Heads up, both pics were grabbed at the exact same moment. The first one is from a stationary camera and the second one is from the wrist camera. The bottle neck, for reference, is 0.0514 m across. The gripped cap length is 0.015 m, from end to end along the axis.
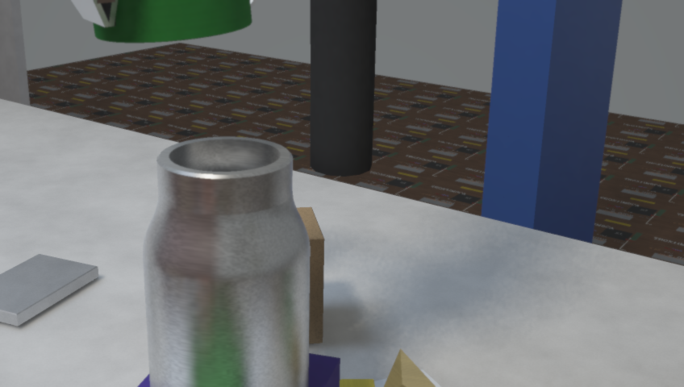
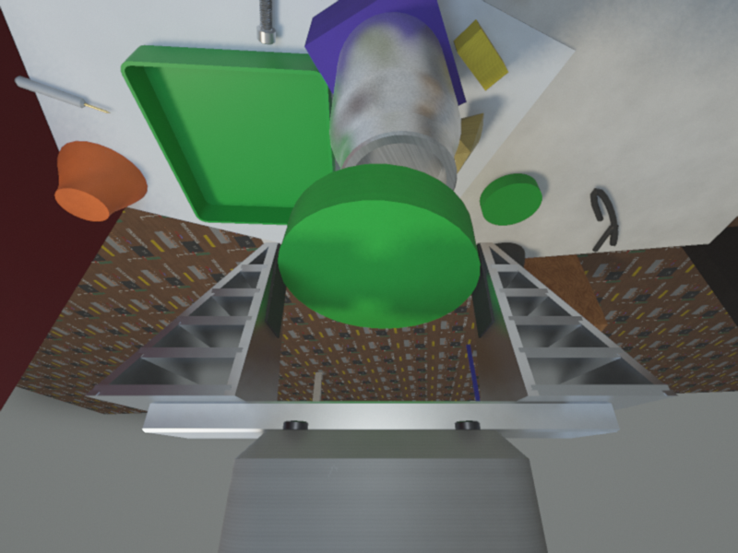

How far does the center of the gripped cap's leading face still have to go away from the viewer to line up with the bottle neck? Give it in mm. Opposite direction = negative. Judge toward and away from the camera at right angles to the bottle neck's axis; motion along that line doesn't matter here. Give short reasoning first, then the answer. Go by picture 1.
Picture 1: leading end at (174, 28), bottle neck at (225, 154)
Picture 2: leading end at (380, 242), bottle neck at (397, 186)
Let g be the gap along the axis, d the offset away from picture 1's camera, and s the offset to the right in picture 1
s ≈ -17.2 mm
In picture 1 it looks 46.6 mm out along the axis: 0.96 g + 0.29 d + 0.01 s = 46.6
In picture 2 it looks 16.7 mm out along the axis: 0.64 g - 0.54 d + 0.54 s = 16.7
Solving: g = 46.6 mm, d = 7.1 mm
Final answer: -7.1
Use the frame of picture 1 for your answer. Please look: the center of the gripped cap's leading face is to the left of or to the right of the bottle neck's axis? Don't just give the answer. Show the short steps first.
Leading end at (174, 28), bottle neck at (225, 154)
Gap along the axis ≈ 46.6 mm
Pushed straight on, it lands at (179, 149)
Its miss has a component of 45.4 px to the left
Scale that way ≈ 2.64 px/mm
Offset = 45.4 / 2.64 = 17.2 mm
Final answer: left
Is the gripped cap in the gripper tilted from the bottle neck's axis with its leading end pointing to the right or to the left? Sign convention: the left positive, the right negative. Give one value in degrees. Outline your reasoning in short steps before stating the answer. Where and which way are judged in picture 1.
Leading end at (174, 28)
10 mm back along its center line: (171, 1)
If it were straight, that would be at (173, 1)
The difference has a component of 2.3 px to the left
At about 2.79 px/mm, that's 2.3 / 2.79 = 0.8 mm
Its rear end leans asin(0.8 / 10) = 5° that way, so its leading end points to the right
Final answer: -5
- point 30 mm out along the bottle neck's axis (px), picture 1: (223, 76)
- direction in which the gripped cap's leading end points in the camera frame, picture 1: [0.06, 0.94, 0.33]
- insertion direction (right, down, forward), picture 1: [-0.02, 0.94, 0.33]
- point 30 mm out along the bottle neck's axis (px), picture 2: (401, 237)
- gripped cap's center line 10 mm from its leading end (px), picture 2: (378, 266)
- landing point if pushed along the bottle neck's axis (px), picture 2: (378, 153)
